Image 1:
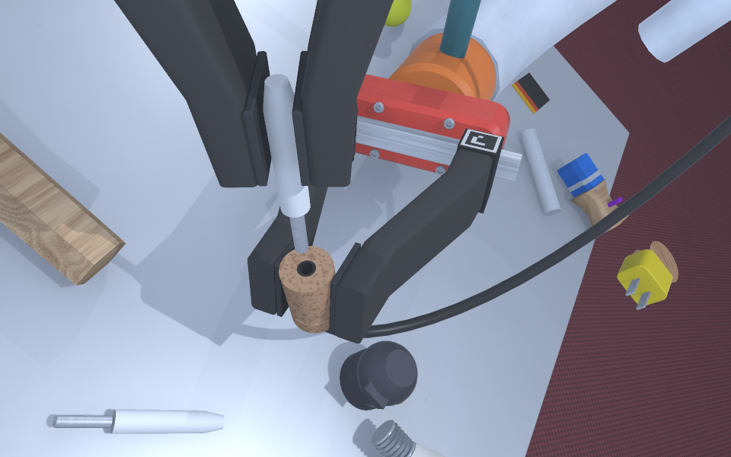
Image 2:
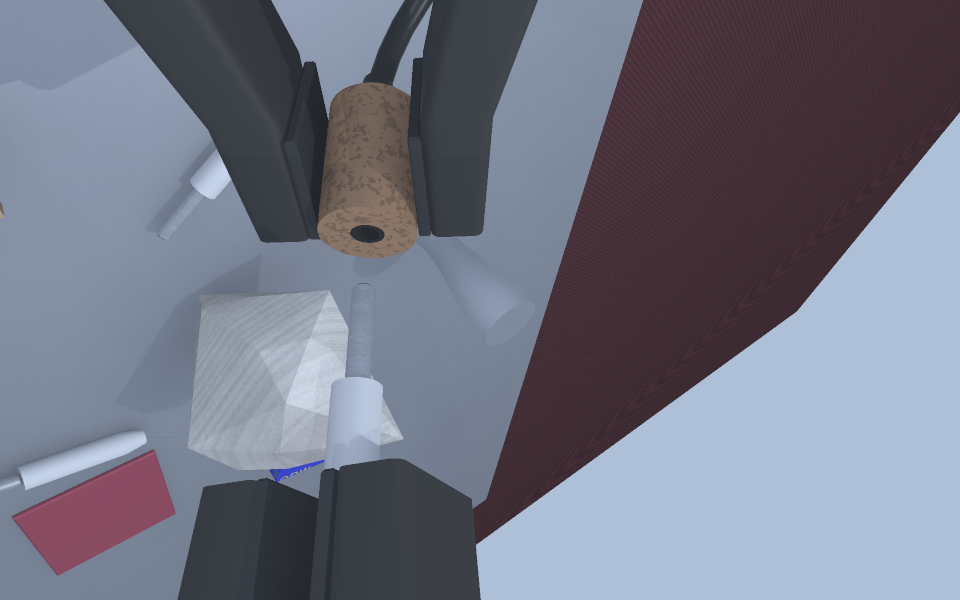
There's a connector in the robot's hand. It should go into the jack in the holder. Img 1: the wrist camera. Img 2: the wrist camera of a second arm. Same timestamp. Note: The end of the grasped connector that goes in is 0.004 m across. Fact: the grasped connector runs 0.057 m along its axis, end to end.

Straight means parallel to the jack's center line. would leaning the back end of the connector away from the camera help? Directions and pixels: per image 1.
no

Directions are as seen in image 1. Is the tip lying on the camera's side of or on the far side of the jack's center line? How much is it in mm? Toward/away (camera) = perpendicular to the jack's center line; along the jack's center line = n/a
Camera's side, 0.1 mm

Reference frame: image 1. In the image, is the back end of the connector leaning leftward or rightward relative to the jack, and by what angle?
Rightward, 3°

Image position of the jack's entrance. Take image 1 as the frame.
(306, 268)

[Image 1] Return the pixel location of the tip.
(301, 249)

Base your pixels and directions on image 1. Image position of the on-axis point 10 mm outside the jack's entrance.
(302, 249)

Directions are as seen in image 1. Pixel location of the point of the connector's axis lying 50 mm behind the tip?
(280, 107)

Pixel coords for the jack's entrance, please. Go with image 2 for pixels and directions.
(367, 233)

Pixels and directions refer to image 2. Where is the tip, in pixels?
(364, 287)

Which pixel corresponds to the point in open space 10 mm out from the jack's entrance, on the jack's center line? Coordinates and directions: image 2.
(363, 285)

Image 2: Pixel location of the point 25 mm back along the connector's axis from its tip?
(354, 430)

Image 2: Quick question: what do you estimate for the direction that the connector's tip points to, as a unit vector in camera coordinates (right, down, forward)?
[-0.02, -0.87, 0.50]

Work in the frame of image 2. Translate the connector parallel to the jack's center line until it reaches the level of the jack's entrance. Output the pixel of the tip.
(367, 234)

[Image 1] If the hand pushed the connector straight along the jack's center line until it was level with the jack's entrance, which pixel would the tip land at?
(306, 268)

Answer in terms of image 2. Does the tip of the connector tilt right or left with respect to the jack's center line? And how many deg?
0°
